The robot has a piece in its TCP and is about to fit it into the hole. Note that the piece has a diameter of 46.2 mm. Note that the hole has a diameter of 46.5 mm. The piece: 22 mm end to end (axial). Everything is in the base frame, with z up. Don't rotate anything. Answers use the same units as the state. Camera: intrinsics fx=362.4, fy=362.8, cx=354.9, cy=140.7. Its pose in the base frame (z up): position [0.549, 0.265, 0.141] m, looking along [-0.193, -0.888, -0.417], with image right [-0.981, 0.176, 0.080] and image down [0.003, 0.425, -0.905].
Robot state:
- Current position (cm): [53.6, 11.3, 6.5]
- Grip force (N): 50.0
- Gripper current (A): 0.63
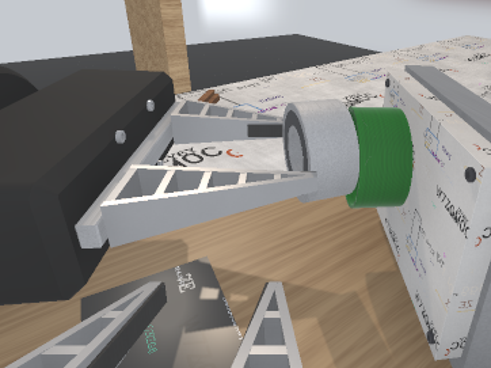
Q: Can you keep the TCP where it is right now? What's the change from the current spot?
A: [0.0, 0.0, 0.0]
